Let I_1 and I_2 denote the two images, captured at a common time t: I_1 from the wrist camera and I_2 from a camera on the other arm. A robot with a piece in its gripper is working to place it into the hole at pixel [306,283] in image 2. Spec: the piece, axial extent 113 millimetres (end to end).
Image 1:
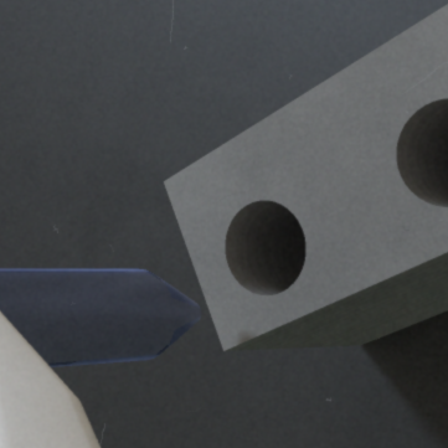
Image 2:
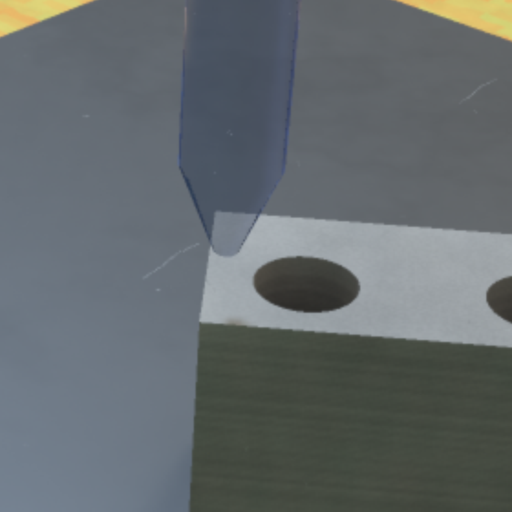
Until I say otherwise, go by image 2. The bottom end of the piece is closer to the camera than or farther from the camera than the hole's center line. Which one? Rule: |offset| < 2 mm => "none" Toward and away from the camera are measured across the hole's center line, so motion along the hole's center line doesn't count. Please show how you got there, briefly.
Image 2: leading end at (225,250), hole at (306,283)
Image 1: leading end at (192,312), hole at (264,247)
Let g be the gap along the axis, d the offset away from image 2's camera, and s the offset to the right in image 2
s ≈ -16.1 mm
In image 2 it looks 4.8 mm out along the axis: 0.86 g + 0.5 d + 0.01 s = 4.8
In image 1 it looks 15.2 mm across the axis (down is positive): -0.9 d - 0.44 s = 15.2
Solving: g = 11.0 mm, d = -9.0 mm
Answer: closer

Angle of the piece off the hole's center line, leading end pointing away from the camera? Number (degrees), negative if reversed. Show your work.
If it were straight, the piece would be seen about 61° from end-on
It's seen about 59° from end-on
Its rear end leans 61 - 59 = 2° closer to the camera, so its leading end points farther from the camera
Answer: 2

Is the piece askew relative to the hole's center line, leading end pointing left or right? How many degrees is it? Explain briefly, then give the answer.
Leading end at (225,250)
30 mm back along its center line: (236,98)
If it were straight, that would be at (235,97)
The difference has a component of 0.7 px right
At about 5.67 px/mm, that's 0.7 / 5.67 = 0.1 mm
Its rear end leans asin(0.1 / 30) = 0° that way
Answer: 0 degrees

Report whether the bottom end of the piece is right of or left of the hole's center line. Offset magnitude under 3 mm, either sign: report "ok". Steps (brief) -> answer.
Leading end at (225,250), hole at (306,283)
Gap along the axis ≈ 11.2 mm
Pushed straight in, it lands at (222,301)
Its miss has a component of 82.0 px left
Scale that way ≈ 5.1 px/mm
Offset = 82.0 / 5.1 = 16.1 mm
Answer: left
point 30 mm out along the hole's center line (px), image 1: (174,243)
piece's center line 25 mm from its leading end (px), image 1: (115,315)
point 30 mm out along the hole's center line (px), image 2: (321,140)
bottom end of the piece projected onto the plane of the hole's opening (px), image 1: (224,312)

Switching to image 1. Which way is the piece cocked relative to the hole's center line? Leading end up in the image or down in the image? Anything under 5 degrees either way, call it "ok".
ok

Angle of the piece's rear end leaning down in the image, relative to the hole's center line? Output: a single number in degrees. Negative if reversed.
1
